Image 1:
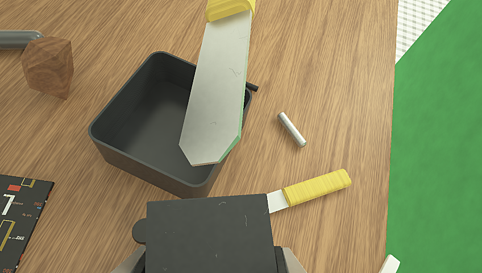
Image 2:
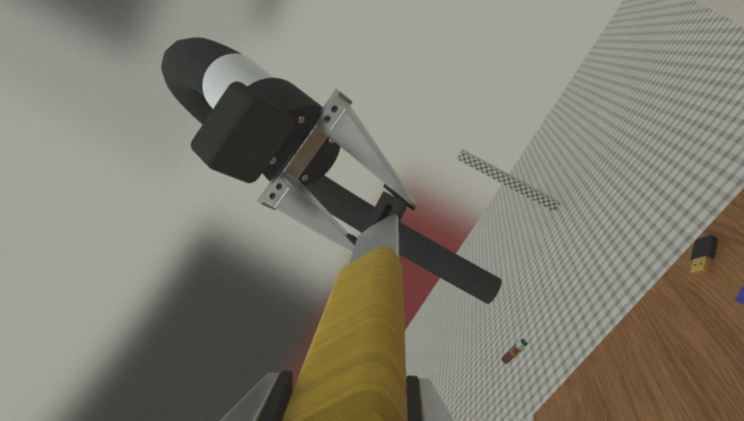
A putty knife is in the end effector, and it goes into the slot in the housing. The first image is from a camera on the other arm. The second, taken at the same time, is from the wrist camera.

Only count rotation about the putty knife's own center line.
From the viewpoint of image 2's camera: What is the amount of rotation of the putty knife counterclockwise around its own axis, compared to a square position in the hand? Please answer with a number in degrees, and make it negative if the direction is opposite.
32
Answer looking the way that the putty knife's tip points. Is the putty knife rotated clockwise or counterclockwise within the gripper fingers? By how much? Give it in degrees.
32 degrees counterclockwise
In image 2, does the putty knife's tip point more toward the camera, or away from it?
Away
